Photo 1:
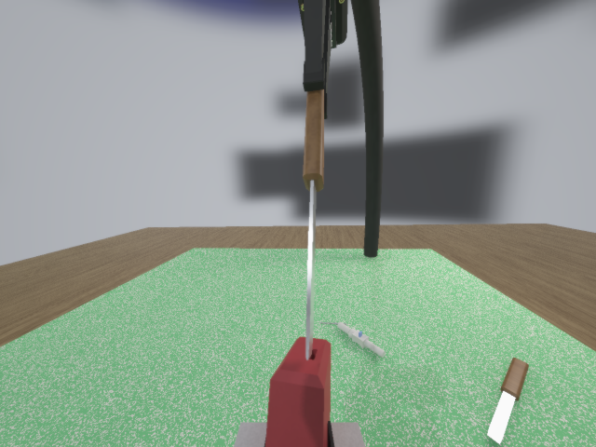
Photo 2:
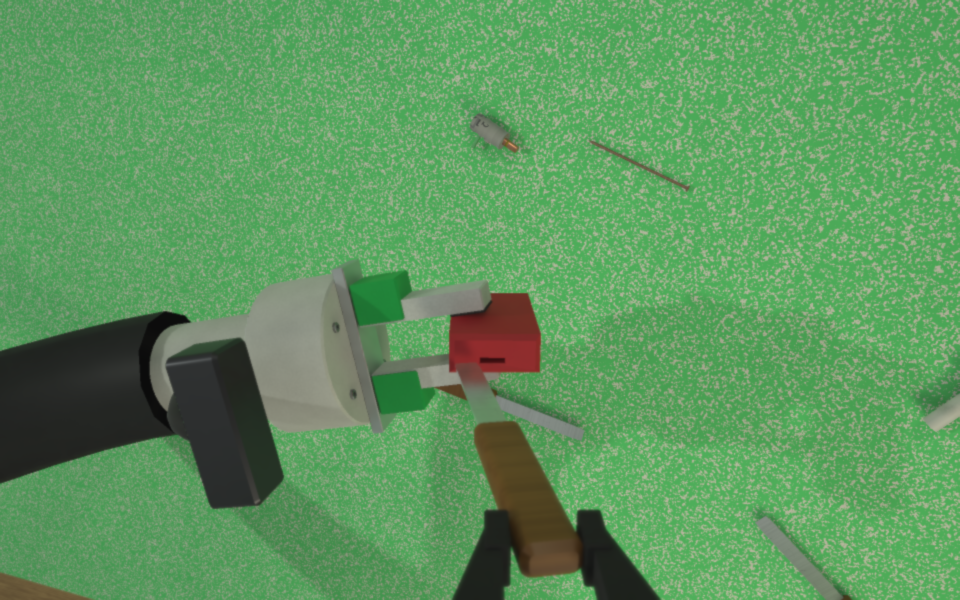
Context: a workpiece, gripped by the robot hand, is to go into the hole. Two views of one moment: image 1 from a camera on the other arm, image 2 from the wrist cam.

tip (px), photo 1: (309, 356)
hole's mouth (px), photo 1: (312, 353)
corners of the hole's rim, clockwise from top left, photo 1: (311, 348), (317, 348), (313, 359), (307, 358)
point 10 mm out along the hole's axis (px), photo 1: (313, 327)
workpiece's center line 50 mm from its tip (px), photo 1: (312, 226)
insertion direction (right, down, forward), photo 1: [-0.05, 0.97, -0.22]
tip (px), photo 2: (465, 363)
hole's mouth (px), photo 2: (492, 360)
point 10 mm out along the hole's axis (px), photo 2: (493, 368)
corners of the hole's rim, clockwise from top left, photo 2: (479, 357), (505, 357), (505, 363), (479, 363)
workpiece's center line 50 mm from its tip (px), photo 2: (485, 407)
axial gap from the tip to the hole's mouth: 3.2 mm
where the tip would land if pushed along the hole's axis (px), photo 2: (465, 361)
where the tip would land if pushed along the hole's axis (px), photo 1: (308, 366)
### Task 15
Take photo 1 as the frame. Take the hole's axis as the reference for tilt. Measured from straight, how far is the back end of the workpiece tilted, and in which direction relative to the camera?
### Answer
9°, away from the camera
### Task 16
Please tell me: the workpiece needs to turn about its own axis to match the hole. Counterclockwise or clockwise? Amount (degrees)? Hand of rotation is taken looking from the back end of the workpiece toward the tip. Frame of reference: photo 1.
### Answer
0°
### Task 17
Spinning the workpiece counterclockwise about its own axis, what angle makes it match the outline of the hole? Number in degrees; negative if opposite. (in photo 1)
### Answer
0
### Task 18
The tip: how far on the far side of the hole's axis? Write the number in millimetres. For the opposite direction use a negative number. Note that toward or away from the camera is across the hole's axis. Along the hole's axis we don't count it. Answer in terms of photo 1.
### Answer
-11.6
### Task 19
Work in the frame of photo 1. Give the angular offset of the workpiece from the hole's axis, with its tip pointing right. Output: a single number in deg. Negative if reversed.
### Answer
1
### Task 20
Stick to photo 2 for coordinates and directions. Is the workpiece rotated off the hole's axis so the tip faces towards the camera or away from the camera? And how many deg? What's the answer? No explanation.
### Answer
away, 1°
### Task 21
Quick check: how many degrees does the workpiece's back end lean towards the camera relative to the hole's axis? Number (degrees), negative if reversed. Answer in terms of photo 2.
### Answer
1
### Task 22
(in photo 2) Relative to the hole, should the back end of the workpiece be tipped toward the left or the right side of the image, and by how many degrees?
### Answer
Toward the left side, 9 degrees
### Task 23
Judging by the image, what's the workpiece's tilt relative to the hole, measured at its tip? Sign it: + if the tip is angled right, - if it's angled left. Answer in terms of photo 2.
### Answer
-9°
